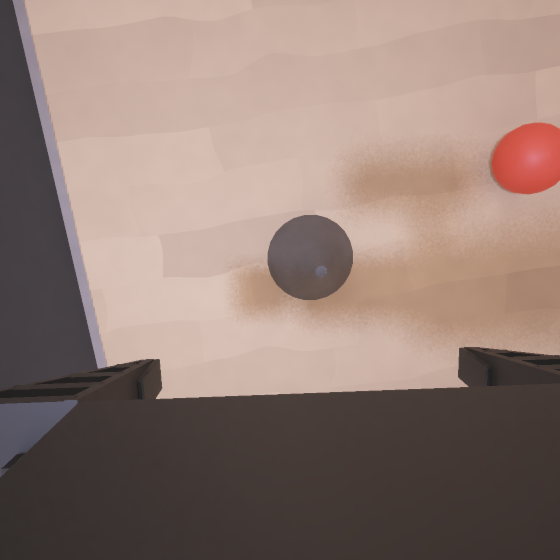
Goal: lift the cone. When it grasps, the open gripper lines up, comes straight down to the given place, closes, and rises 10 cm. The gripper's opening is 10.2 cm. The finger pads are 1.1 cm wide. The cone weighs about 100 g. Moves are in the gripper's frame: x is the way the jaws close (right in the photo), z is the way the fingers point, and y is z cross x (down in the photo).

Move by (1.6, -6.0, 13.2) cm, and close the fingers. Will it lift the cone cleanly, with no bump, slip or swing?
No

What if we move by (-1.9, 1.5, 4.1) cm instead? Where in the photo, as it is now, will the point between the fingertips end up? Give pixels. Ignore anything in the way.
(260, 367)

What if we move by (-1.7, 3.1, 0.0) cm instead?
(263, 451)
